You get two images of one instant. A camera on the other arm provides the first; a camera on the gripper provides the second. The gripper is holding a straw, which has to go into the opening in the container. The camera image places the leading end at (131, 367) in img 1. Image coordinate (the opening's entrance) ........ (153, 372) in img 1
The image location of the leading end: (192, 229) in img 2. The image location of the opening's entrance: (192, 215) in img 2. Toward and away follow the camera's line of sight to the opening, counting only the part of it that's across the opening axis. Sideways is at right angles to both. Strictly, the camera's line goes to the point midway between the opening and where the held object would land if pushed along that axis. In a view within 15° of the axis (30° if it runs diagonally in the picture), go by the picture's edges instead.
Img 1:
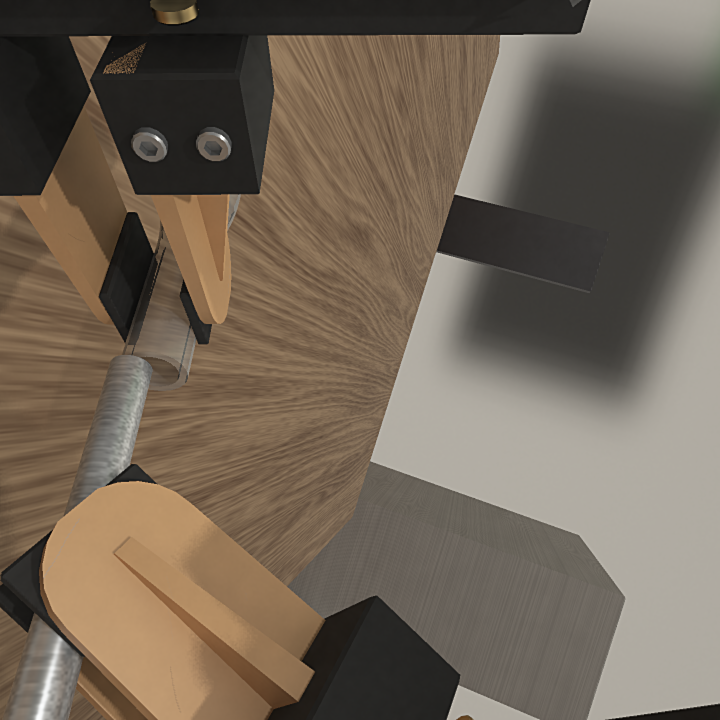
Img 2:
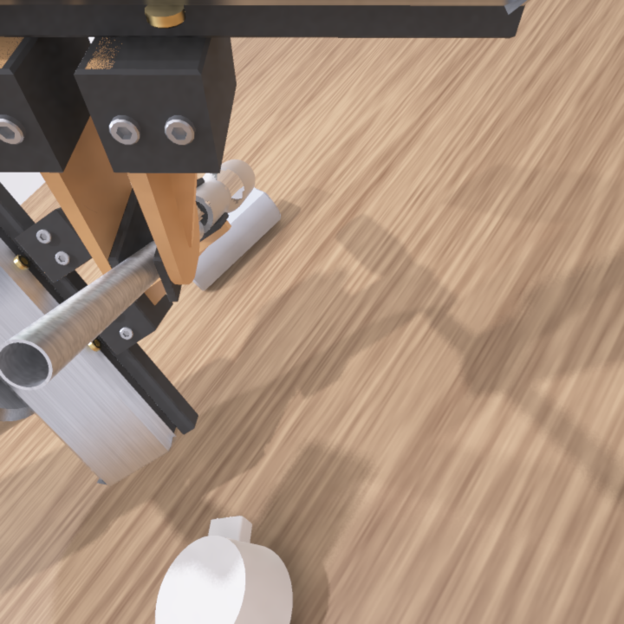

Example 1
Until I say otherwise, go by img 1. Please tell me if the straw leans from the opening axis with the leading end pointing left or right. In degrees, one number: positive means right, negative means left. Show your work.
Leading end at (131, 367)
50 mm back along its center line: (42, 694)
If it were straight, that would be at (32, 694)
The difference has a component of 9.5 px right
At about 9.04 px/mm, that's 9.5 / 9.04 = 1.1 mm
Its rear end leans asin(1.1 / 50) = 1° that way, so its leading end points left
=> -1

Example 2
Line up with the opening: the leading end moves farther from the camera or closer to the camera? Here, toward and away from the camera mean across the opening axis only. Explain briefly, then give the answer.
Img 1: leading end at (131, 367), opening at (153, 372)
Img 2: leading end at (192, 229), opening at (192, 215)
Let g be the gap along the axis, d the offset away from img 1's camera, and s the offset to the right in img 1
s ≈ -3.8 mm
In img 1 it looks 0.1 mm out along the axis: 0.83 g + 0.56 d + 0.01 s = 0.1
In img 2 it looks 2.8 mm out along the axis: 0.29 g - 0.82 d - 0.49 s = 2.8
Solving: g = 0.8 mm, d = -0.9 mm
=> farther

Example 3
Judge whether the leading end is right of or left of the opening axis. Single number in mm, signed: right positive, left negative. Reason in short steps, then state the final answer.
Leading end at (131, 367), opening at (153, 372)
Gap along the axis ≈ 0.7 mm
Pushed straight in, it lands at (132, 364)
Its miss has a component of 22.8 px left
Scale that way ≈ 5.96 px/mm
Offset = 22.8 / 5.96 = 3.8 mm
=> -3.8
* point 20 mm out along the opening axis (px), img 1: (126, 473)
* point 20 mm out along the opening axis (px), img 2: (174, 230)
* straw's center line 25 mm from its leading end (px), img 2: (167, 249)
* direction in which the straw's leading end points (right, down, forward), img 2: [0.01, -0.35, 0.94]
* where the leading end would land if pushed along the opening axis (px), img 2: (192, 229)

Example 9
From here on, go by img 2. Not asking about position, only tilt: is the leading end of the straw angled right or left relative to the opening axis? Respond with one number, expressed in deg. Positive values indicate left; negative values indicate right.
-1
